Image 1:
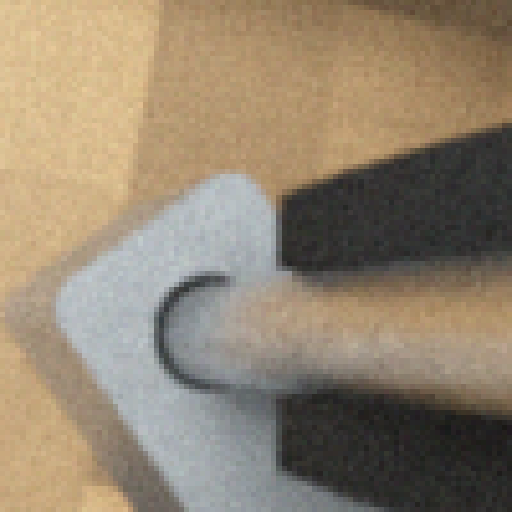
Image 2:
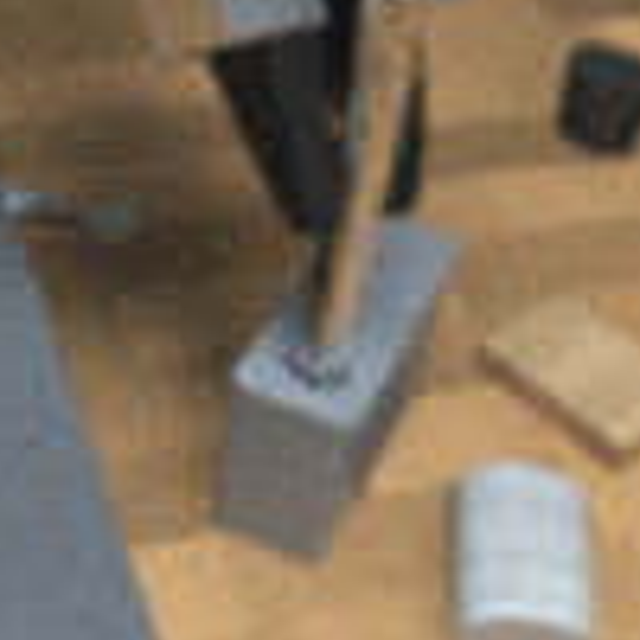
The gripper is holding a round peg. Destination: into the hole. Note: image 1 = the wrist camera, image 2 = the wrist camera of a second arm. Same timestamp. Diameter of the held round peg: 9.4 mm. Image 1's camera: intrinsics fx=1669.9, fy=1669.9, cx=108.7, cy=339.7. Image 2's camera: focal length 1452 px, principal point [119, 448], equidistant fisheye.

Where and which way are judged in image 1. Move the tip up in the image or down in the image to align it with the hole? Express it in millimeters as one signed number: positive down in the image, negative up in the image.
0

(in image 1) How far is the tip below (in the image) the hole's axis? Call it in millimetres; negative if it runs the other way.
0
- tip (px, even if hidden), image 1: [210, 333]
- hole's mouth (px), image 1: [210, 333]
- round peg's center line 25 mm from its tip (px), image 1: [289, 333]
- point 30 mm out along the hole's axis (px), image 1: [308, 333]
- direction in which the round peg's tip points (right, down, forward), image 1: [-0.20, 0.00, 0.98]
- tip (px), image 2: [318, 365]
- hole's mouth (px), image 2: [318, 365]
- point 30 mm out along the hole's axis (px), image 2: [347, 231]
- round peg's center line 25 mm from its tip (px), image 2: [342, 255]
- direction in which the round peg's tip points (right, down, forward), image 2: [-0.07, 0.68, 0.73]
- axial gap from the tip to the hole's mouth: 0 mm
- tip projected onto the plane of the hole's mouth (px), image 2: [318, 365]
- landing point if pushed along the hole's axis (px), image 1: [209, 333]
